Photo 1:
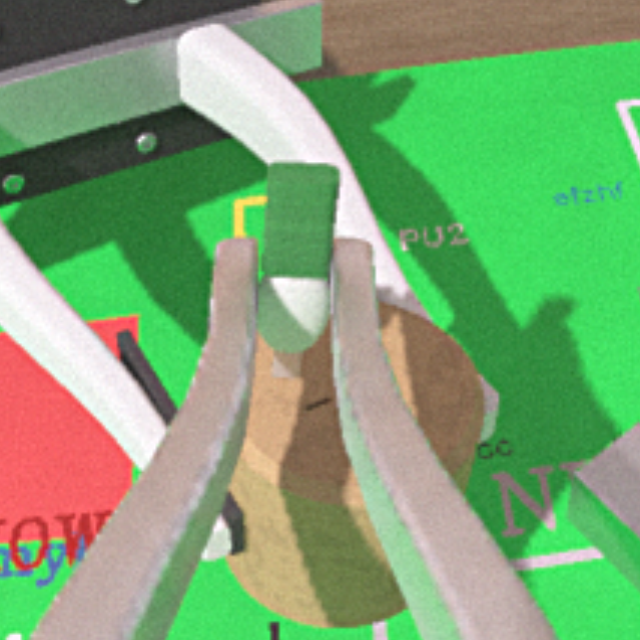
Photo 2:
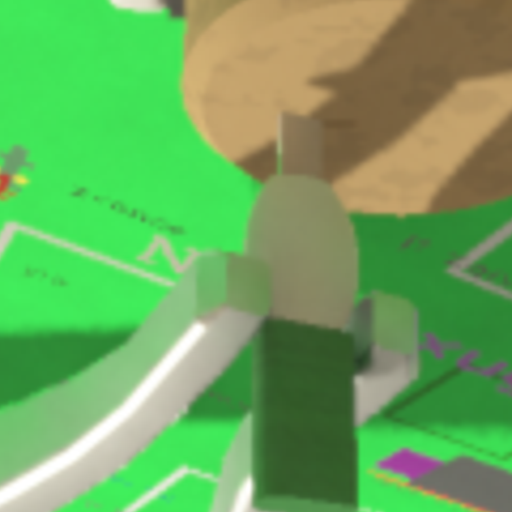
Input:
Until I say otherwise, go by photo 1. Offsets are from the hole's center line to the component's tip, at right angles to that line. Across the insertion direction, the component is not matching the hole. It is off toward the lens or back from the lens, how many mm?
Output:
Back from the lens, 2.5 mm.
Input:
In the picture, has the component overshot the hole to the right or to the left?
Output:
It has overshot to the left.
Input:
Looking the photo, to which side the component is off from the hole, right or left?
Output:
Left
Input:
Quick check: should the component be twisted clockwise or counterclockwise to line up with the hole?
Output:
counterclockwise
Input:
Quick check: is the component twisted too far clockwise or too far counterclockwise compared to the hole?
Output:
clockwise
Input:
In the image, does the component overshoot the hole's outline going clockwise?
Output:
Yes.
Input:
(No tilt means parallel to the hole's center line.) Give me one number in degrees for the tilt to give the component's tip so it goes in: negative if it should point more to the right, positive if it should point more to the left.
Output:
-2°
